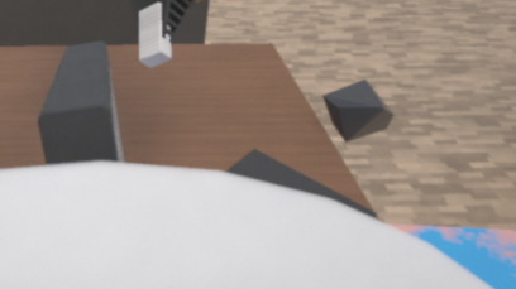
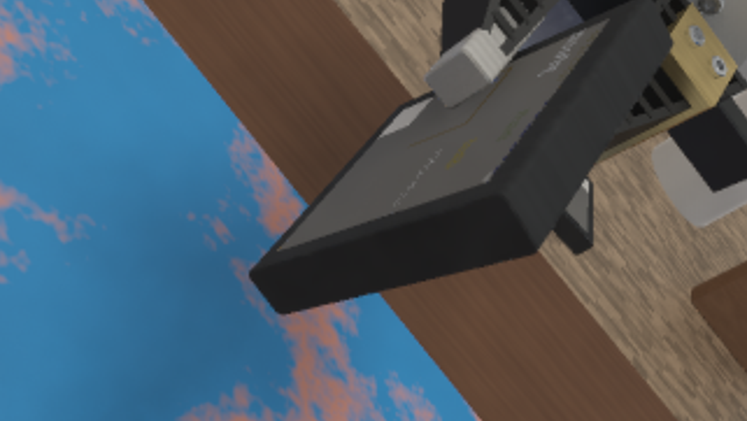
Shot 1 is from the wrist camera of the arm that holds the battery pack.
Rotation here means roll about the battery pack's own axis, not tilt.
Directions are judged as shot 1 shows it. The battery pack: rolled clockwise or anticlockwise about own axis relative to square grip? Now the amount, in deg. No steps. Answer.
9° anticlockwise
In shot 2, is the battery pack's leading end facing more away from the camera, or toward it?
toward
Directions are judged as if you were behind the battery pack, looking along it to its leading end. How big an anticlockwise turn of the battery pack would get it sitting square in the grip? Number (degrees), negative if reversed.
-9
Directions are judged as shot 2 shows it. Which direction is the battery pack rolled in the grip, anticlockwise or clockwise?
clockwise
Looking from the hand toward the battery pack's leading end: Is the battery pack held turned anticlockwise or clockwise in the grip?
anticlockwise
